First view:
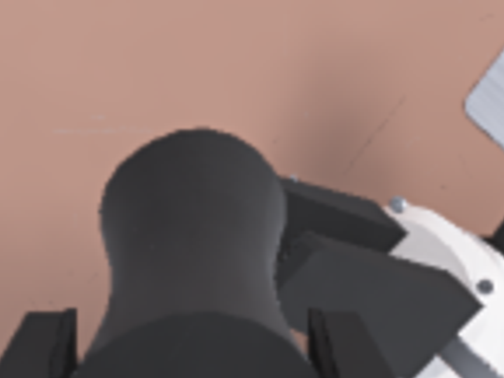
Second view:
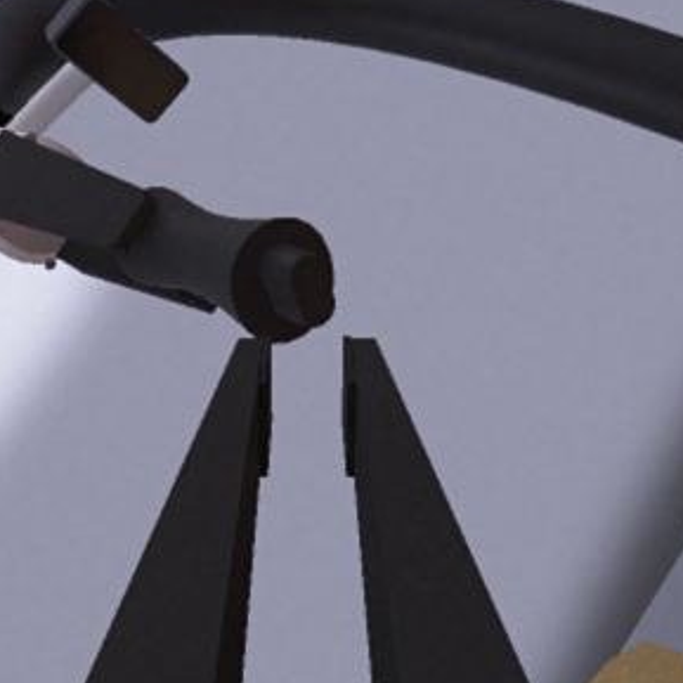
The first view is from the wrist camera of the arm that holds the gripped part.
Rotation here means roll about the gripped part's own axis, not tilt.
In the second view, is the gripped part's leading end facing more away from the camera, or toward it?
toward
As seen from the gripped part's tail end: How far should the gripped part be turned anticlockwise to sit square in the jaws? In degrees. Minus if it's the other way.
-30
